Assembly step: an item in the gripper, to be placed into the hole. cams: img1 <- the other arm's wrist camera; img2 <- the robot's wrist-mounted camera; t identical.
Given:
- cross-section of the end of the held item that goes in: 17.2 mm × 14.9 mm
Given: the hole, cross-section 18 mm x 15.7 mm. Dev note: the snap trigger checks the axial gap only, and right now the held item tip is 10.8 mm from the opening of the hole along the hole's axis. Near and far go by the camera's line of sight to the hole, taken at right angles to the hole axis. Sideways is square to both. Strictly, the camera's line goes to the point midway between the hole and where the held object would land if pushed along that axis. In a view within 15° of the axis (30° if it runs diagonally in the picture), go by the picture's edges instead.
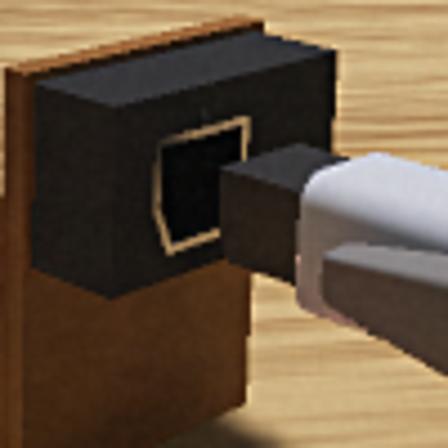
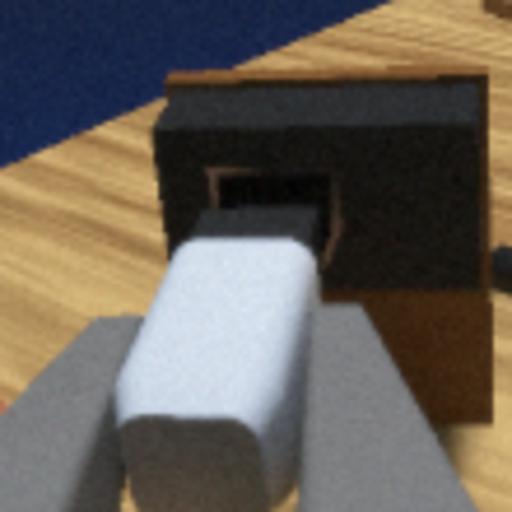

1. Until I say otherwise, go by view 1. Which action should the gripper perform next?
It's lined up and straight, so push it straight in.
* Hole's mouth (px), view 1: (201, 186)
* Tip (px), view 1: (256, 204)
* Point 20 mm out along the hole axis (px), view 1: (307, 220)
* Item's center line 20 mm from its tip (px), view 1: (370, 240)
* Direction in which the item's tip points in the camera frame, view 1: [-0.69, -0.20, 0.70]
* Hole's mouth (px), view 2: (276, 219)
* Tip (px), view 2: (265, 252)
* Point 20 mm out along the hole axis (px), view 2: (256, 282)
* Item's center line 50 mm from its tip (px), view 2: (199, 455)
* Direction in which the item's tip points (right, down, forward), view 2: [0.01, -0.39, 0.92]
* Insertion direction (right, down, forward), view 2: [0.01, -0.38, 0.92]
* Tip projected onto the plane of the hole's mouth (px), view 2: (276, 219)
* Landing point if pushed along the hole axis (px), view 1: (200, 186)
